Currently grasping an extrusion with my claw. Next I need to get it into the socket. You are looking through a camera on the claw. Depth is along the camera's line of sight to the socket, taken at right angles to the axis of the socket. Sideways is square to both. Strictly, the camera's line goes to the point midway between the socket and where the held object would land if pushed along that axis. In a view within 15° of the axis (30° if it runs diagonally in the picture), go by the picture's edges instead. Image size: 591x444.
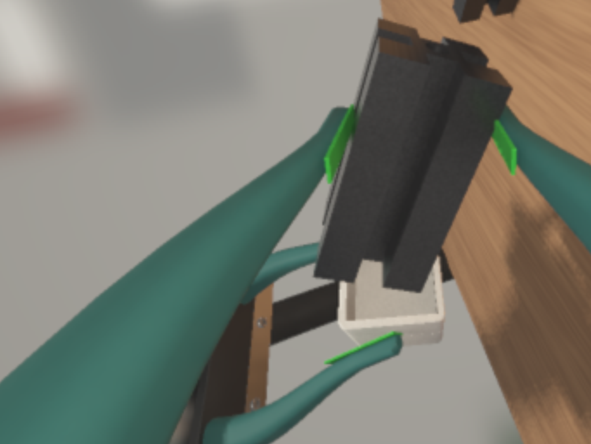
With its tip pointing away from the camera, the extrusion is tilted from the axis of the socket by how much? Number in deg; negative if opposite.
-19
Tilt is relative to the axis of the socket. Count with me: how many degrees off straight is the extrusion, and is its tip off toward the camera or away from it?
19 degrees, toward the camera.
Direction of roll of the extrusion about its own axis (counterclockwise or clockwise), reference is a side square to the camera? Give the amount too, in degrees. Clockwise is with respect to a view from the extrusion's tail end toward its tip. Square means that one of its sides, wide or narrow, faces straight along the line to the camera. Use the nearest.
14 degrees counterclockwise
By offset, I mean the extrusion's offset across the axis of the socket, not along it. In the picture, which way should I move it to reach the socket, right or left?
right
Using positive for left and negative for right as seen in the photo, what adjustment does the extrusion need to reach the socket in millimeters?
-4.0 mm
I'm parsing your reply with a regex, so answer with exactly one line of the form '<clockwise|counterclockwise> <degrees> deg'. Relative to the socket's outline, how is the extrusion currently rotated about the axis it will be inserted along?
clockwise 2 deg
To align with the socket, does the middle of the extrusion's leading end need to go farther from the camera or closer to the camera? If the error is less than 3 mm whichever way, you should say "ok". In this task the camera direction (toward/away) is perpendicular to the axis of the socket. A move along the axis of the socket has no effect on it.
ok
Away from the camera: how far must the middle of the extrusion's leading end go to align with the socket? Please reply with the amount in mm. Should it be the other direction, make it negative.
-2.0
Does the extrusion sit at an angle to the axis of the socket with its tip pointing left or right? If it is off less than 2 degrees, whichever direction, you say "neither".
left
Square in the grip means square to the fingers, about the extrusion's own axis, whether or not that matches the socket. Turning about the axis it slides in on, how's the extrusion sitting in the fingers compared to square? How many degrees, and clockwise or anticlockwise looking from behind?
5 degrees anticlockwise
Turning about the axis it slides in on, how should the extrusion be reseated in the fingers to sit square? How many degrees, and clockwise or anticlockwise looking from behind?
5 degrees clockwise
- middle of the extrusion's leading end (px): (369, 243)
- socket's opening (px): (390, 268)
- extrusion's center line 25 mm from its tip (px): (392, 177)
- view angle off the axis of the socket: 17 degrees
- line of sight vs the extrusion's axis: 46 degrees
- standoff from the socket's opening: 23.9 mm
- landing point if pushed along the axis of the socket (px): (377, 266)
